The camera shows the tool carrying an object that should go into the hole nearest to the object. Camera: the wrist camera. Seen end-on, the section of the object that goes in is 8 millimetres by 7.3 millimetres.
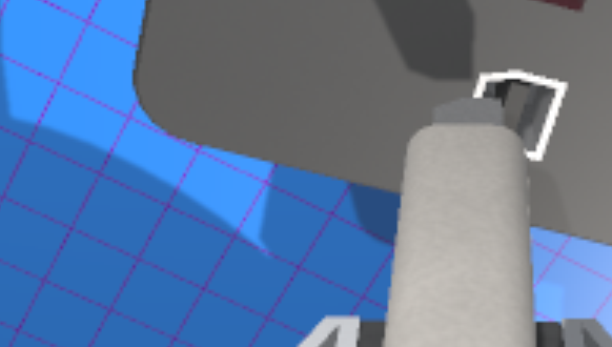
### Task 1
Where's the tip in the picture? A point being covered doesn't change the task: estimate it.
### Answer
[467, 129]

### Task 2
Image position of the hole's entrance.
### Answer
[512, 112]

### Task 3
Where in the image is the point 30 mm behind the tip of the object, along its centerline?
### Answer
[462, 295]

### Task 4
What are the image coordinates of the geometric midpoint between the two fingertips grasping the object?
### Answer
[460, 345]

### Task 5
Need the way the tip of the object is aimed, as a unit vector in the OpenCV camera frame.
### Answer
[0.01, -0.41, 0.91]

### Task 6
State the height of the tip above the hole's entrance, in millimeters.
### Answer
5 mm

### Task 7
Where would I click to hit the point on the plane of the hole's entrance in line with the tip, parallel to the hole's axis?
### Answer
[468, 107]

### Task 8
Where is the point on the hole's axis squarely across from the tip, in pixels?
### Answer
[513, 135]

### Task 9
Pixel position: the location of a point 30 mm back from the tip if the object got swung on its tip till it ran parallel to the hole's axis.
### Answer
[462, 295]

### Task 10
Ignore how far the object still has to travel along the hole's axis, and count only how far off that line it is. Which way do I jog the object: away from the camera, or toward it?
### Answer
away

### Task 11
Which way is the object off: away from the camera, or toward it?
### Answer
toward

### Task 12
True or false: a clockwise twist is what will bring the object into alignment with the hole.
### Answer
True

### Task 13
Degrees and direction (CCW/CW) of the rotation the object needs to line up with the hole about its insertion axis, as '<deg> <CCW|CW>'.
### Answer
15.1 CW

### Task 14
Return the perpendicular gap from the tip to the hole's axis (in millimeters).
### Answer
5 mm
